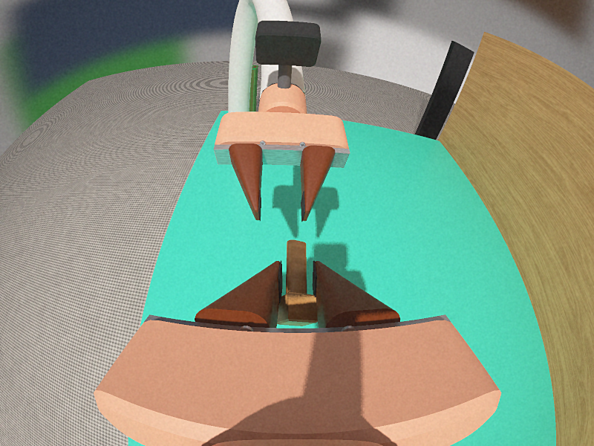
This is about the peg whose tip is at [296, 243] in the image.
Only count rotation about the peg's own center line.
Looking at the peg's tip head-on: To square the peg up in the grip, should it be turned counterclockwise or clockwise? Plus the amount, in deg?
26° clockwise

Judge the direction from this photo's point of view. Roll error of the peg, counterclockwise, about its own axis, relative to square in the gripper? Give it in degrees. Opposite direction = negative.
-26
